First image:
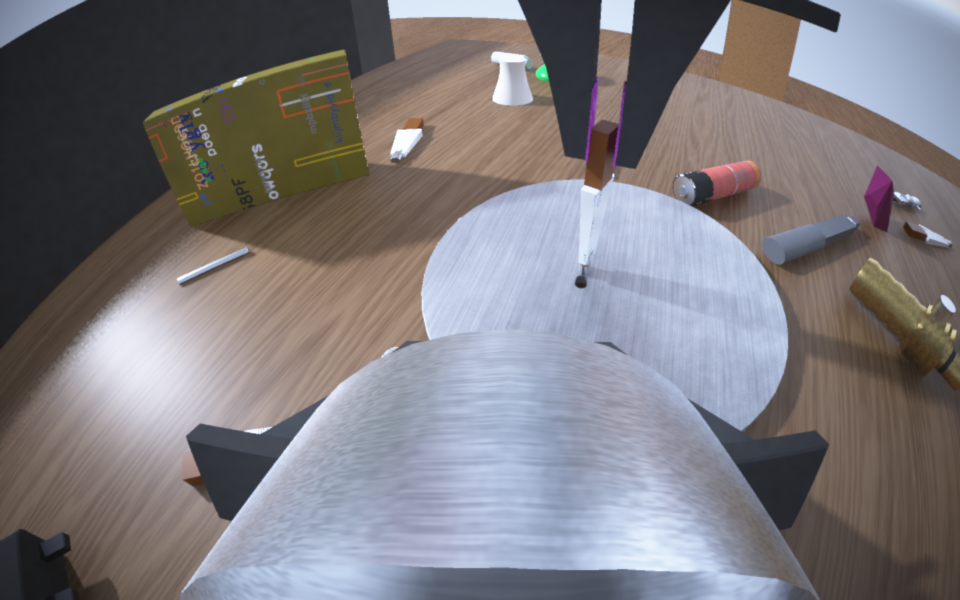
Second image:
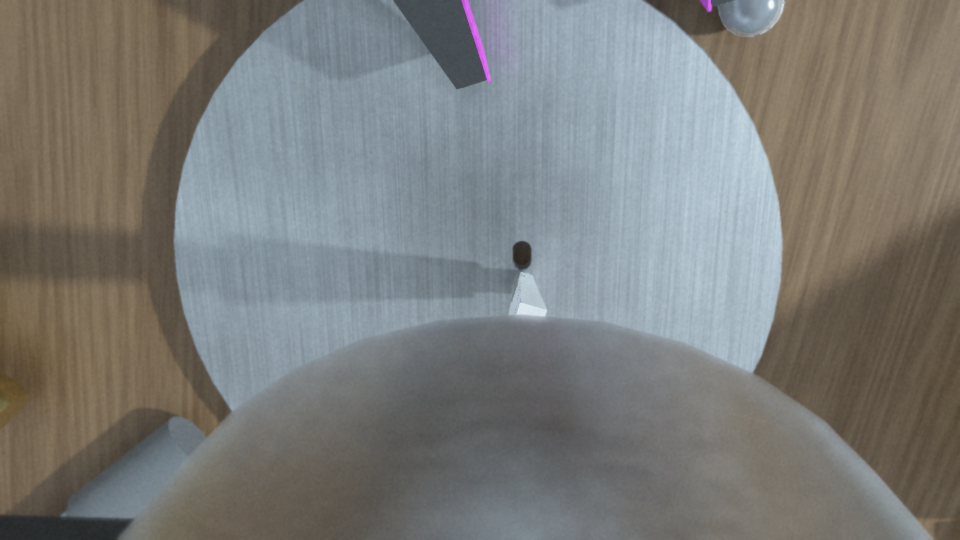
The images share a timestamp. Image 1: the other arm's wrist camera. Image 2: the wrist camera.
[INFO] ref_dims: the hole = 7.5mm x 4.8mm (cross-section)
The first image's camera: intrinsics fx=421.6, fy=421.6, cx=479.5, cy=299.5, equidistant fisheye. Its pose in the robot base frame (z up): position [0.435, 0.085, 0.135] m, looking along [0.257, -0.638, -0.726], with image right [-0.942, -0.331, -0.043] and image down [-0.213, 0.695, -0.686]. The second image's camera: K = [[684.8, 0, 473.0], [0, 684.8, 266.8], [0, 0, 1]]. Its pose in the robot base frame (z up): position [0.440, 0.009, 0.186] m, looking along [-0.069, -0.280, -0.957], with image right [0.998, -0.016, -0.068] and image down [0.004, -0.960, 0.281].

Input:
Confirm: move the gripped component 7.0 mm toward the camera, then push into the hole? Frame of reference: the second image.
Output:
Not yet. Roll the gripped component 16° counterclockwise, as seen from its back end. Then make that move, and push it straight in.

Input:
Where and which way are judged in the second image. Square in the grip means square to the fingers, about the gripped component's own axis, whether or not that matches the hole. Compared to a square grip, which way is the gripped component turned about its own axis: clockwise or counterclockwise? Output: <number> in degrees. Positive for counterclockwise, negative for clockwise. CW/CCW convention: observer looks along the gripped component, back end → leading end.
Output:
-16
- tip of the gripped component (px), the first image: (584, 270)
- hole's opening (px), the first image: (581, 281)
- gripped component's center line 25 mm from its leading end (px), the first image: (592, 220)
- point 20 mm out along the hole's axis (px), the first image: (587, 242)
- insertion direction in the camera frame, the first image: [0.04, 0.69, 0.73]
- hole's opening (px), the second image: (521, 255)
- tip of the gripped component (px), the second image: (521, 282)
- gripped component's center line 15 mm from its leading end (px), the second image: (521, 301)
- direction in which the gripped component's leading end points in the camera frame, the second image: [0.07, -0.28, 0.96]
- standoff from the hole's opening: 0.1 mm
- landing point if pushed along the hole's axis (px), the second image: (521, 281)
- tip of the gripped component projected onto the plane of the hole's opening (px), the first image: (584, 270)

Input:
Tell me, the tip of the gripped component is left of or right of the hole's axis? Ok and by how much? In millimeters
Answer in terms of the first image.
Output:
right, 0.5 mm
